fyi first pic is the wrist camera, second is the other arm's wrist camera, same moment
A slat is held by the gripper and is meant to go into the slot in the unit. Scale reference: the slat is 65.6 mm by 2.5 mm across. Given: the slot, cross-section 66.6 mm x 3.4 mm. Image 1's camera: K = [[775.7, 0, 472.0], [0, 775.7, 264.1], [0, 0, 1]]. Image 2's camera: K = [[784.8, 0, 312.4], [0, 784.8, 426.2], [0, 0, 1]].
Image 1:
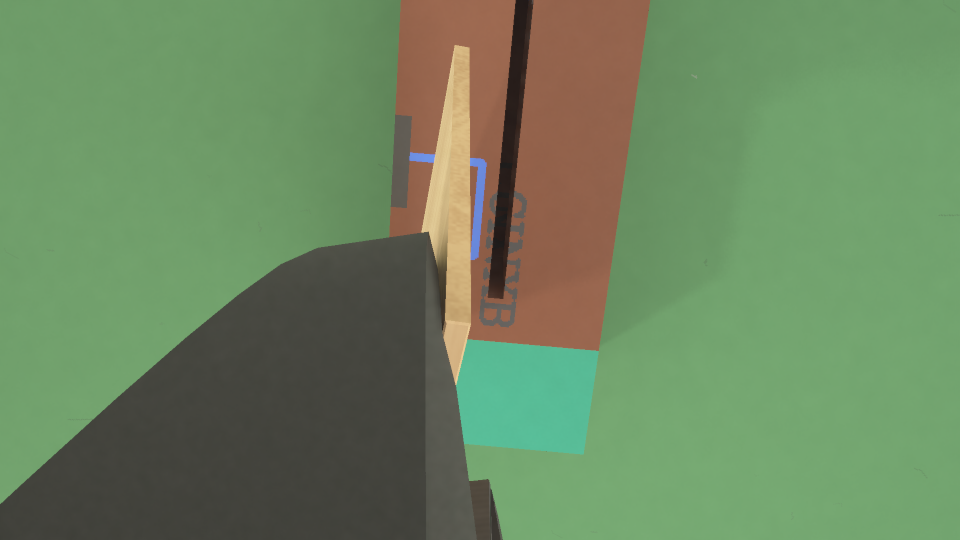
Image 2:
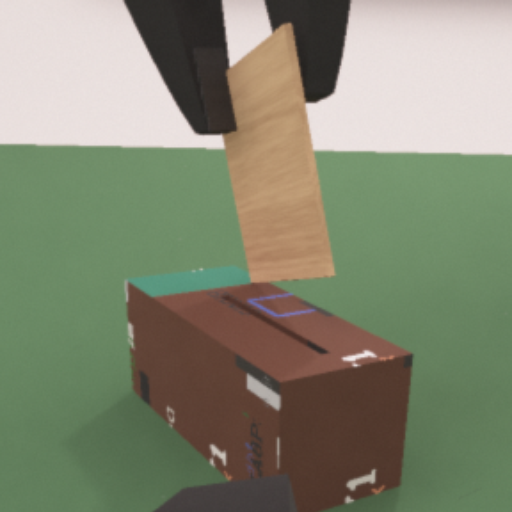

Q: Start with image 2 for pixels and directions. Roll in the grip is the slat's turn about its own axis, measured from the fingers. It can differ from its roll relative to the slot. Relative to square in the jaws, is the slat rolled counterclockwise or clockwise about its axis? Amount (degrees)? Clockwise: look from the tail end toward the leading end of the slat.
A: Clockwise, 20.3 degrees
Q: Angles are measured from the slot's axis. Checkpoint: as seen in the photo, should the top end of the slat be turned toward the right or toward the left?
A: right
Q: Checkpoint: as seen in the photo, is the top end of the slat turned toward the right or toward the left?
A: left
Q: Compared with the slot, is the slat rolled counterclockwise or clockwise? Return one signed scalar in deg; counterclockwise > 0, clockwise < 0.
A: -6.2
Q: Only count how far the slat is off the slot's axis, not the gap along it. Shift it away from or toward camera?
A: Toward
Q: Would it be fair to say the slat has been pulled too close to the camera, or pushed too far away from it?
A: pushed
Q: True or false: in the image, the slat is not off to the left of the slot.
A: True
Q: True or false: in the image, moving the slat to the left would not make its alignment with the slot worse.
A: True
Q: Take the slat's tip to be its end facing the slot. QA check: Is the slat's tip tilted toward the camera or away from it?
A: The tip is tilted 13.0° toward the camera.
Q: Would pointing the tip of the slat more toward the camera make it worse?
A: Yes
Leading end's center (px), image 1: [432, 207]
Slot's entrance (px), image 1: [510, 145]
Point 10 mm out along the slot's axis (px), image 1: [511, 154]
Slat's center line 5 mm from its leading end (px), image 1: [431, 220]
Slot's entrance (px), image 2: [270, 322]
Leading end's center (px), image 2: [288, 279]
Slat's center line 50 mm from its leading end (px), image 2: [260, 129]
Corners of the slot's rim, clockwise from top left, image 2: [219, 296], [228, 295], [330, 352], [321, 354]
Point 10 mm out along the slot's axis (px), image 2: [270, 292]
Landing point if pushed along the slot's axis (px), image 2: [288, 306]
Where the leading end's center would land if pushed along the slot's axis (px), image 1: [436, 195]
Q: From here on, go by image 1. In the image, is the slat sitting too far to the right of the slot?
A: No
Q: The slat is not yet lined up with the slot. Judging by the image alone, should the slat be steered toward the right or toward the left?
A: Toward the right
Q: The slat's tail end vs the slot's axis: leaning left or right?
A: Right
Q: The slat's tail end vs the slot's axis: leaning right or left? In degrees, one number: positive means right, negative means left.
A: 2.2
